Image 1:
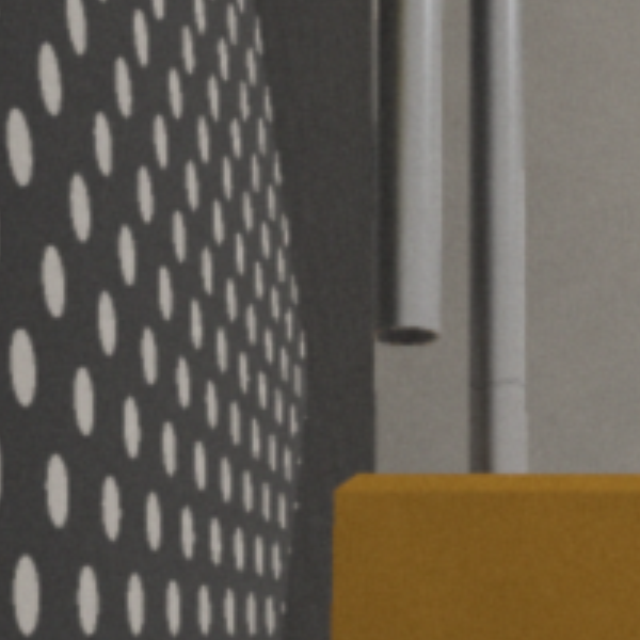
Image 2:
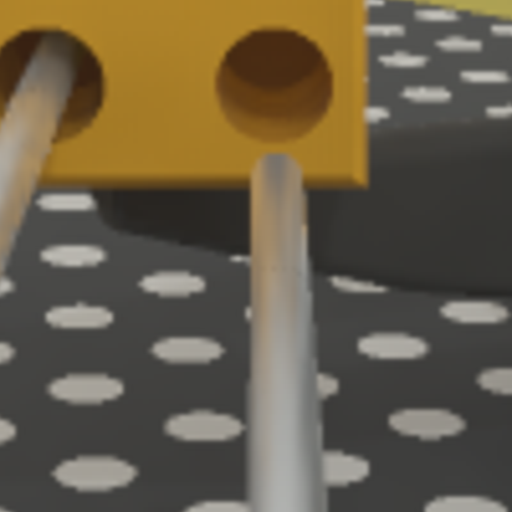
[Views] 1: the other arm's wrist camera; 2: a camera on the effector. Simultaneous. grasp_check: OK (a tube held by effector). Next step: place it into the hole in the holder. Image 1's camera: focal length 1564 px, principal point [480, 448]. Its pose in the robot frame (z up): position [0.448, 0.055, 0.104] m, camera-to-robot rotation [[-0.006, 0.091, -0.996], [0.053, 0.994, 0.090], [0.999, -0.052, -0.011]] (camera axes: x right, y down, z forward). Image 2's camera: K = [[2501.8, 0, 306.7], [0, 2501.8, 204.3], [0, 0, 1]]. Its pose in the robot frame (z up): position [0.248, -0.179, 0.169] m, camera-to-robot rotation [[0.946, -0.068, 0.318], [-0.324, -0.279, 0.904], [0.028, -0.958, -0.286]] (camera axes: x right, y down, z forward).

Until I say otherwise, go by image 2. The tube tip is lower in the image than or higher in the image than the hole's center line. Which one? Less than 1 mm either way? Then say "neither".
Lower
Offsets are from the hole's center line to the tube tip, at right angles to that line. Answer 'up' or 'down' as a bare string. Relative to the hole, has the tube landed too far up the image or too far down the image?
down
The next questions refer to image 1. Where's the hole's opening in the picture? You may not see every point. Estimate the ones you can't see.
[500, 496]
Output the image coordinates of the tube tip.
[406, 336]
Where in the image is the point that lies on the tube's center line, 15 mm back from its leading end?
[408, 153]
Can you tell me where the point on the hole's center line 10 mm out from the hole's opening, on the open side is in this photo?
[500, 367]
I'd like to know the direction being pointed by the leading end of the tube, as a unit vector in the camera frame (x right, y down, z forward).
[0.00, 0.98, -0.22]
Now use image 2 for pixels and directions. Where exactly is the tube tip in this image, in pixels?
[276, 177]
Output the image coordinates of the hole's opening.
[274, 85]
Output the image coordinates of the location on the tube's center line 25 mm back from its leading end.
[278, 238]
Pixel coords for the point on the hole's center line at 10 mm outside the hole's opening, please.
[275, 104]
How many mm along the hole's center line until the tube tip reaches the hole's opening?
12 mm
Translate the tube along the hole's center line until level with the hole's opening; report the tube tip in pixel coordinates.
[275, 151]
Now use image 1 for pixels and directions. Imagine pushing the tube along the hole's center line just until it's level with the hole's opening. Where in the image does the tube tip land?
[404, 496]
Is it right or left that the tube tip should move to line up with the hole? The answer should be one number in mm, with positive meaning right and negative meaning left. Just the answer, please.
7
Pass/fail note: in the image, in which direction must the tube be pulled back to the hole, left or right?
Right
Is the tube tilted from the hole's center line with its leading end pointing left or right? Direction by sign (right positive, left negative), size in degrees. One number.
0.0
